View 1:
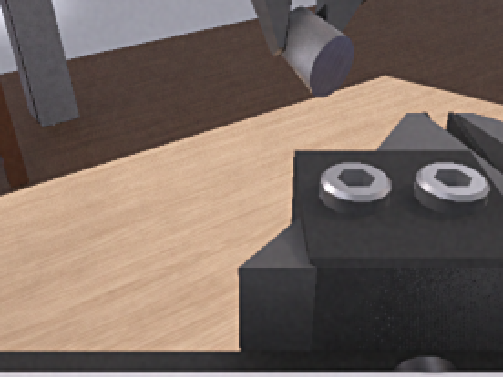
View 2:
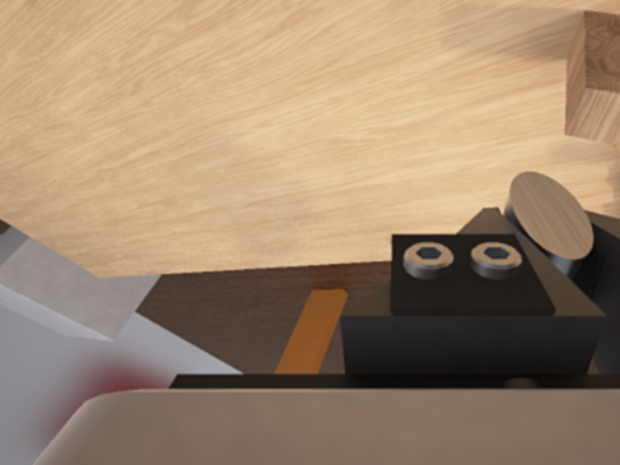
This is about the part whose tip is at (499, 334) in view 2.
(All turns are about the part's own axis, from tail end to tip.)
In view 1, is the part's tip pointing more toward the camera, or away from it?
toward
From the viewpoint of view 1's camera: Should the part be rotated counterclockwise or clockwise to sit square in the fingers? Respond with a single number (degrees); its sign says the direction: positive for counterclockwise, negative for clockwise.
14
